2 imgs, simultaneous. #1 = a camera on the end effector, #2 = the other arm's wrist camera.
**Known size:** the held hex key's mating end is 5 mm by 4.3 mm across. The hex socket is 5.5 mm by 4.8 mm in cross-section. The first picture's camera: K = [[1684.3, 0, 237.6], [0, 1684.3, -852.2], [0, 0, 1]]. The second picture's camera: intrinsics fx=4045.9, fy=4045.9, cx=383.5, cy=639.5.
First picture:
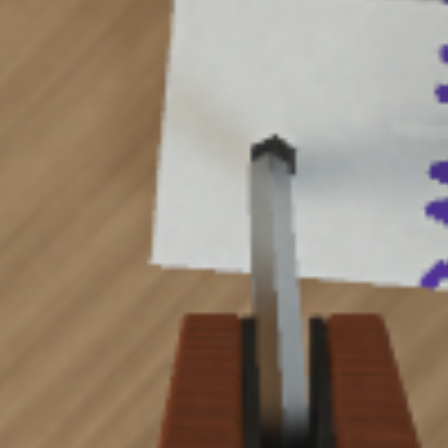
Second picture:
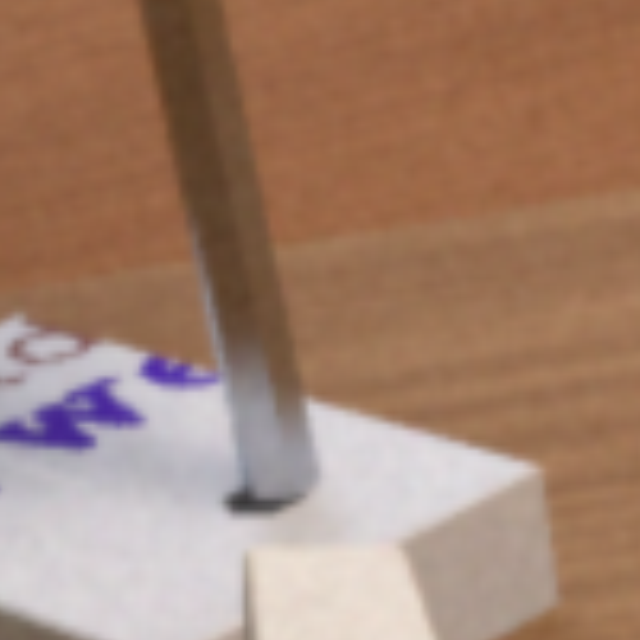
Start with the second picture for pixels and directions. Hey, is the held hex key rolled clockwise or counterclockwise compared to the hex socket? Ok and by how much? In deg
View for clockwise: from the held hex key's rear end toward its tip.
counterclockwise, 4°
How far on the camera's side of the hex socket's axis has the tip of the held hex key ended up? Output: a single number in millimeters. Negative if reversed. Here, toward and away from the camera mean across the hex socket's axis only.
-0.5
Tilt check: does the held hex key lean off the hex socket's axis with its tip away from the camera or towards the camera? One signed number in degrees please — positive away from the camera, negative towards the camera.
2
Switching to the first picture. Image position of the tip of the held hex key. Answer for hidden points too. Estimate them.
[268, 174]
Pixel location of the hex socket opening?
[273, 160]
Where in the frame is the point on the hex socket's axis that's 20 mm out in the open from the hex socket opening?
[279, 291]
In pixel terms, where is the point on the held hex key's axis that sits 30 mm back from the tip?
[279, 370]
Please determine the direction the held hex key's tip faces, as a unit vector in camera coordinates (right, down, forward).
[-0.01, 0.04, 1.00]
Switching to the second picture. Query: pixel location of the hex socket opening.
[263, 498]
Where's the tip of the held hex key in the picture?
[283, 487]
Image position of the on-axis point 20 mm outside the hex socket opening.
[210, 190]
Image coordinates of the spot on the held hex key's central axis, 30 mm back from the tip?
[184, 25]
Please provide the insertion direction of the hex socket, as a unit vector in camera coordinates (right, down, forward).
[0.14, 0.89, 0.43]
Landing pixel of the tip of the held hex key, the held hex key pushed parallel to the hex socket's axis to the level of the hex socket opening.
[284, 491]
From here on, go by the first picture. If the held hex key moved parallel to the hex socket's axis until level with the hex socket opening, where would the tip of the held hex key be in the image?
[268, 173]
